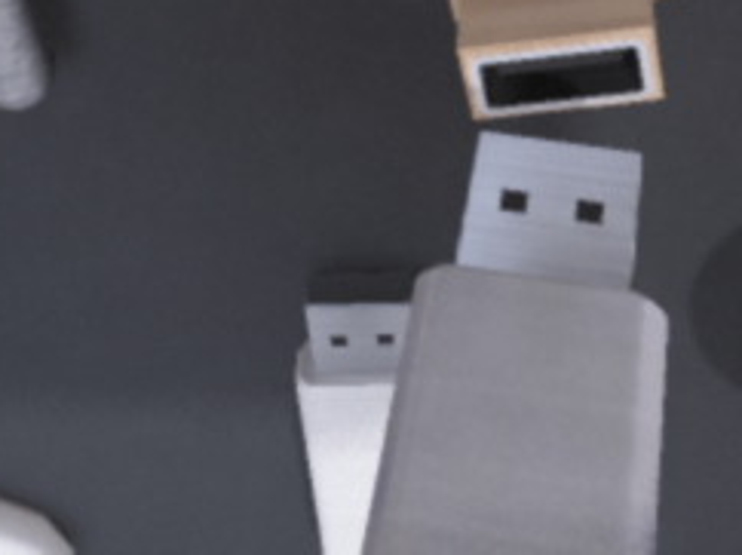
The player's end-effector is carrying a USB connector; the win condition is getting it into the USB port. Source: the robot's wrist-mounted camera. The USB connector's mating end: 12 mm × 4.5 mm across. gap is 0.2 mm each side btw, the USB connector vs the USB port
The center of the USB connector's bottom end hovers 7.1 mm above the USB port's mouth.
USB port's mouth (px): [561, 77]

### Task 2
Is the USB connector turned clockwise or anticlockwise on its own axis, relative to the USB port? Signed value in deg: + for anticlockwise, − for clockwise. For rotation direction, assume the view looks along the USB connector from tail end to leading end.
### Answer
-10

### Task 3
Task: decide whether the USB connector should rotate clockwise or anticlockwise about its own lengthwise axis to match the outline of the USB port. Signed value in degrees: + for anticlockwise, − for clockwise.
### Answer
10
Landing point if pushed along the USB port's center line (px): [555, 85]

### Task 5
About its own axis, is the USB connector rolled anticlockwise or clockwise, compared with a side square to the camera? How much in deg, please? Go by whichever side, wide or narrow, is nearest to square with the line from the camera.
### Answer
Anticlockwise, 4°

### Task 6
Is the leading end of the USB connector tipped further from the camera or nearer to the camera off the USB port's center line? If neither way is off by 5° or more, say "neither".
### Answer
neither

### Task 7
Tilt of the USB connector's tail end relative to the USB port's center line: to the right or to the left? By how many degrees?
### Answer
Left, 9°
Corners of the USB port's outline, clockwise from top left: [476, 63], [637, 44], [645, 91], [487, 109]
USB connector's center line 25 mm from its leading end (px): [514, 505]
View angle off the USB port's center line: 46°
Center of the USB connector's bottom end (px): [559, 160]
